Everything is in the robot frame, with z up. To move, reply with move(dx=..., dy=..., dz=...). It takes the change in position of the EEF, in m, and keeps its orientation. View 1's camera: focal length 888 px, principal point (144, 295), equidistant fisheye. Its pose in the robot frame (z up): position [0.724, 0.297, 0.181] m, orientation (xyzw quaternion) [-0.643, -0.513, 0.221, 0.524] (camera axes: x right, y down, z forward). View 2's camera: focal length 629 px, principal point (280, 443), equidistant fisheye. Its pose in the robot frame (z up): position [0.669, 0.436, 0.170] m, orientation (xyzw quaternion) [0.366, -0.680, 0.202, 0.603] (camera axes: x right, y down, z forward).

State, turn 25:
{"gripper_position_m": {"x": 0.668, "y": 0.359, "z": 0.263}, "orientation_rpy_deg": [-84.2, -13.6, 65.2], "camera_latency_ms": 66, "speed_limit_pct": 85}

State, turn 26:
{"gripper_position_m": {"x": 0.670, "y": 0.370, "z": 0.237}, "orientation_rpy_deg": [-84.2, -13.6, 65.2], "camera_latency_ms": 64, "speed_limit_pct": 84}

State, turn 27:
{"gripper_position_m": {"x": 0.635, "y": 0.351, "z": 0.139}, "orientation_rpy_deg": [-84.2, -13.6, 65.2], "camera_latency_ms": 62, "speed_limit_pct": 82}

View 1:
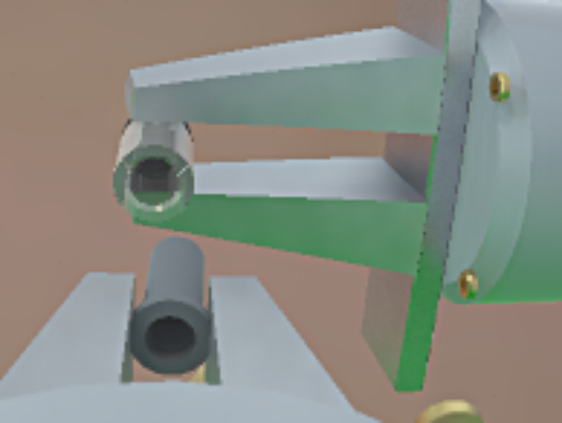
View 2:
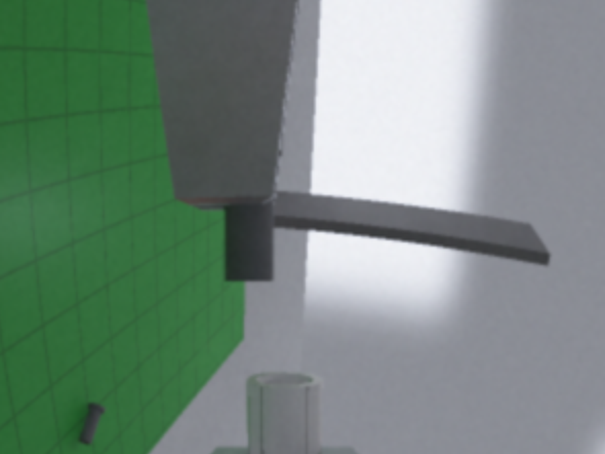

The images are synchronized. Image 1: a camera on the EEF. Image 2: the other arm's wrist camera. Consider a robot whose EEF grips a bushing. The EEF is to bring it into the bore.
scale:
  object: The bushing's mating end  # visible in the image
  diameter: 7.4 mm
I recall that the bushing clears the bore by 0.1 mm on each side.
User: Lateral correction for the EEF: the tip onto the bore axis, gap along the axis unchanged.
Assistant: move(dx=-0.002, dy=-0.005, dz=0.004)
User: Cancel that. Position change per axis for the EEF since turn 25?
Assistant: {"x": -0.033, "y": -0.008, "z": -0.124}
